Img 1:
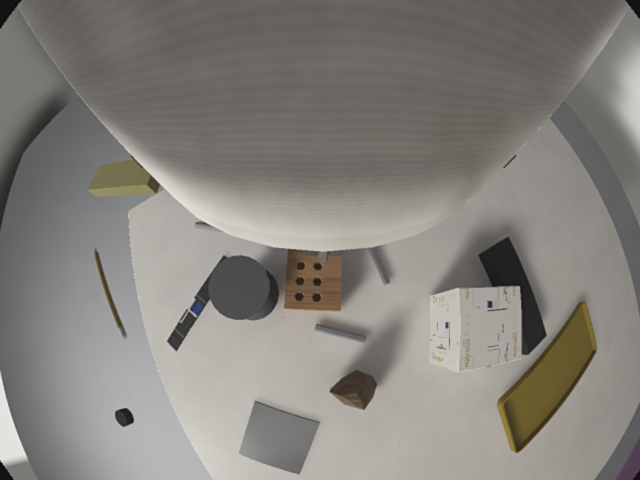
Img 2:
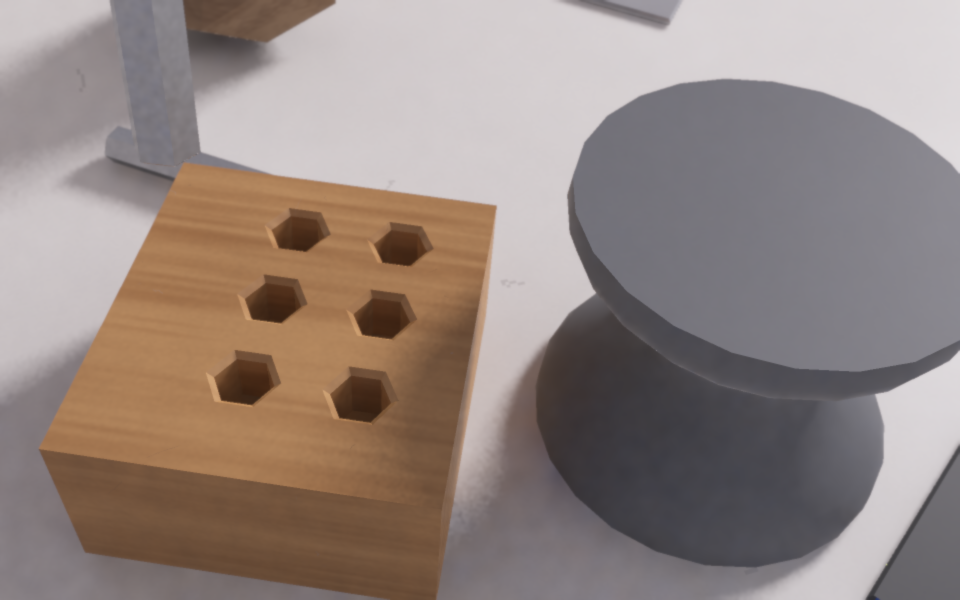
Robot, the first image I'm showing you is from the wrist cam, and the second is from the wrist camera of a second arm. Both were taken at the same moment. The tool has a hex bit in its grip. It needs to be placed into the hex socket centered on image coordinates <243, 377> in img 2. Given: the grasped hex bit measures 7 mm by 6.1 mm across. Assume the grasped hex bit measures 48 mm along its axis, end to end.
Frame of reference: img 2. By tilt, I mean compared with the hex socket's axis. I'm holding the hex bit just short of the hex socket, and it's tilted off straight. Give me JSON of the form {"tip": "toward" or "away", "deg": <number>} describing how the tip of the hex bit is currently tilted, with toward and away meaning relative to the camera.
{"tip": "toward", "deg": 6}

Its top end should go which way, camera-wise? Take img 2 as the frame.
Toward the camera.

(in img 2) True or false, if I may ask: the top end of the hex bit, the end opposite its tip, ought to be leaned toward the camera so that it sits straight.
True

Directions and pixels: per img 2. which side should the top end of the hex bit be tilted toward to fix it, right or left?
left

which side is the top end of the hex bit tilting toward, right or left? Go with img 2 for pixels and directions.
right

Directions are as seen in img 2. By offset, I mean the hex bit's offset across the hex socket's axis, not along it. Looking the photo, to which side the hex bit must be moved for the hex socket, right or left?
Right

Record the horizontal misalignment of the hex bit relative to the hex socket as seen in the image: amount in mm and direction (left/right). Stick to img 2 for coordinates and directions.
3.5 mm left

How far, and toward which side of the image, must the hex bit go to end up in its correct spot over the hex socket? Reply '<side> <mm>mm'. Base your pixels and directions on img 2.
right 3.5mm

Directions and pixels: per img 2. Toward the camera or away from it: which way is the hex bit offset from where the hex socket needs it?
Away

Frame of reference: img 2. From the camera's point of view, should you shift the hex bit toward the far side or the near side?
The near side
